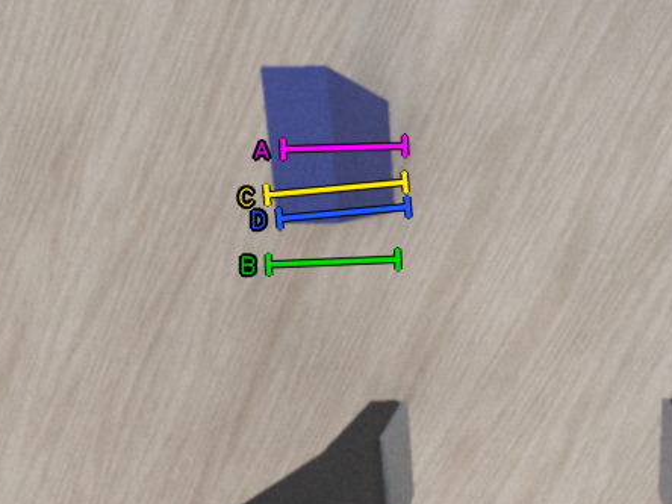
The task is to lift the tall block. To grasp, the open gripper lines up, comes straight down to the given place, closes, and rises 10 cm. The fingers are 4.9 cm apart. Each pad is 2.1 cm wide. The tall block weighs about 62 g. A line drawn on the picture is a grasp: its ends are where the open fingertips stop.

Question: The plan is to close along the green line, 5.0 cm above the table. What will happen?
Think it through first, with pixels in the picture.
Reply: Open fingertips: (268, 264) and (397, 259)
Way in: clear.
Between the pads: nothing. They close 0.5 cm to the side of it.
Answer: The fingers miss it, and close on air.
